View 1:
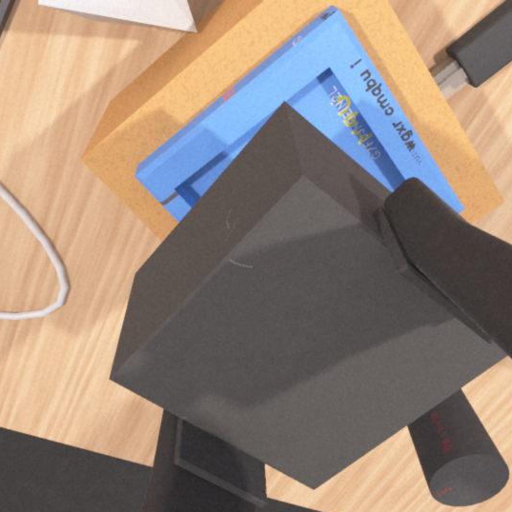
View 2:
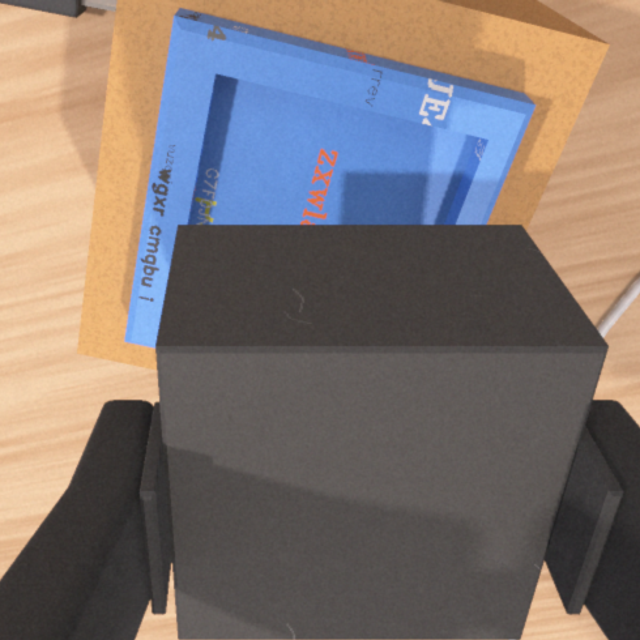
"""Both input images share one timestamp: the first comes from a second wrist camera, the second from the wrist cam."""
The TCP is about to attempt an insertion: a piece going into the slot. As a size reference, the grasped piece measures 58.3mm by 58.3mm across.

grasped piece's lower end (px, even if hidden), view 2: (338, 367)
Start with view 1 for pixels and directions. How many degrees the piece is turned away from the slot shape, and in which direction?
12° counterclockwise
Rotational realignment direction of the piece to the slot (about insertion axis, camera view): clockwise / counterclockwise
clockwise
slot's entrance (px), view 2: (316, 236)
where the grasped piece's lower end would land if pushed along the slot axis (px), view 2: (330, 271)
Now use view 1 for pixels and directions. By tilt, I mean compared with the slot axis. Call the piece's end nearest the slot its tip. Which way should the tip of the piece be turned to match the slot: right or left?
Left
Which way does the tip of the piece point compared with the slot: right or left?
Right
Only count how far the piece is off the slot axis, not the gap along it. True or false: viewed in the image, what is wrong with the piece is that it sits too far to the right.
False
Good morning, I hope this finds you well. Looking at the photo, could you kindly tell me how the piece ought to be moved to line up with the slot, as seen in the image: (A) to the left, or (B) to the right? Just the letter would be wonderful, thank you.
B
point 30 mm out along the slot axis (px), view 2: (320, 296)
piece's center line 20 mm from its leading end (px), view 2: (349, 430)
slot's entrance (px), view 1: (303, 200)
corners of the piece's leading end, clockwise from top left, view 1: (284, 103), (450, 244), (297, 372), (138, 271)
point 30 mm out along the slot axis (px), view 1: (318, 245)
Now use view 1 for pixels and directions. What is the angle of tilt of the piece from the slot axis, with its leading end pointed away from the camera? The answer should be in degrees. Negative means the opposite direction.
-1
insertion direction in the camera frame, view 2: [0.05, -0.56, 0.83]
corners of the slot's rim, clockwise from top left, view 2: (215, 73), (488, 139), (399, 368), (169, 318)
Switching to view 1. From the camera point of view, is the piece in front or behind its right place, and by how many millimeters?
In front, 5.4 mm
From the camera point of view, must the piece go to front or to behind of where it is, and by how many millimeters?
To behind, 5.4 mm
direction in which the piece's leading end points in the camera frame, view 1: [0.00, -0.57, 0.82]
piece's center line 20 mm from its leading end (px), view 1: (299, 304)
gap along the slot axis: 41.9 mm
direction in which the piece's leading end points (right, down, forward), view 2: [0.00, -0.57, 0.82]
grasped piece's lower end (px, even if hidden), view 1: (292, 258)
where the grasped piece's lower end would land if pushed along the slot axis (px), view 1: (275, 193)
